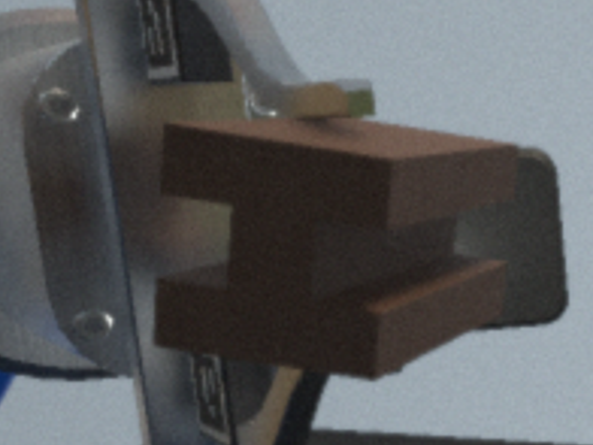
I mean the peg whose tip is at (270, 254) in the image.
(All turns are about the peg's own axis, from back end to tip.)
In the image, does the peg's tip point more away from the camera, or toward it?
toward
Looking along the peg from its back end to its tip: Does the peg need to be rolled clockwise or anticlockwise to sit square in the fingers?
clockwise
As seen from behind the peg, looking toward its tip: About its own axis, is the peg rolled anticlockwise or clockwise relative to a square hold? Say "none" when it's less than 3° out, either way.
anticlockwise
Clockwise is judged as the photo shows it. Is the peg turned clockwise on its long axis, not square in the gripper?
yes
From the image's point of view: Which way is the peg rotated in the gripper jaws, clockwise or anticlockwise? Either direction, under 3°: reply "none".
clockwise
